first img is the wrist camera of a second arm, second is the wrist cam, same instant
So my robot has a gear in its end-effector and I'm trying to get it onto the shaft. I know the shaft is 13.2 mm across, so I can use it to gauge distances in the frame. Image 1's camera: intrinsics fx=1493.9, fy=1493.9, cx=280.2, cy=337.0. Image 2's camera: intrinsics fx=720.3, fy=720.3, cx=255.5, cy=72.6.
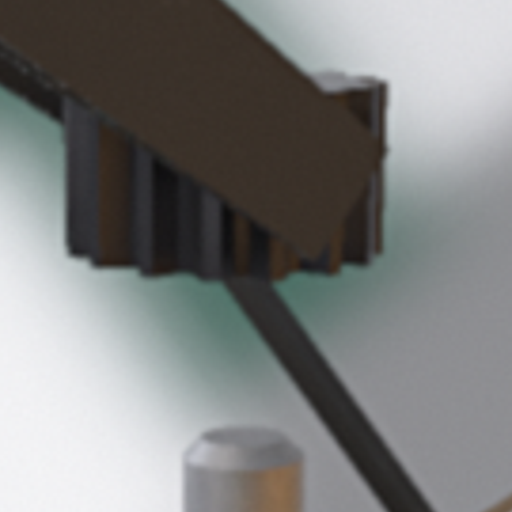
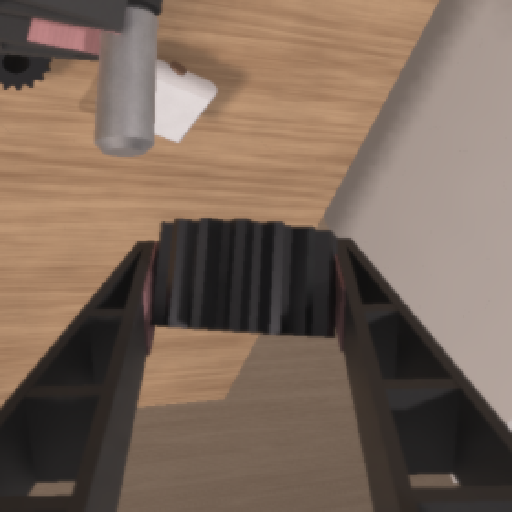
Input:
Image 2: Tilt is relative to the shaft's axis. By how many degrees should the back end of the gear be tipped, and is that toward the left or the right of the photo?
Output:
5°, toward the right.
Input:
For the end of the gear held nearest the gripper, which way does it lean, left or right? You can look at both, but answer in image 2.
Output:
left
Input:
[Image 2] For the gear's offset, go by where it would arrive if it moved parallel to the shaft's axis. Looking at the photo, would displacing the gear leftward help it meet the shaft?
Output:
Yes
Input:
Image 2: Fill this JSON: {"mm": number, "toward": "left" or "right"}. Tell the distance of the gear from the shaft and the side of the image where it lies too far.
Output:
{"mm": 27, "toward": "right"}
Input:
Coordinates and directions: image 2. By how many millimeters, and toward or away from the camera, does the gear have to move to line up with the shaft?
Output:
3 mm toward the camera.
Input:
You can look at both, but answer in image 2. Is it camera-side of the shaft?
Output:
No.
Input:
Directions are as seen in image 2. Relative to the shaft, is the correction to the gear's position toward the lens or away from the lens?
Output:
Toward the lens
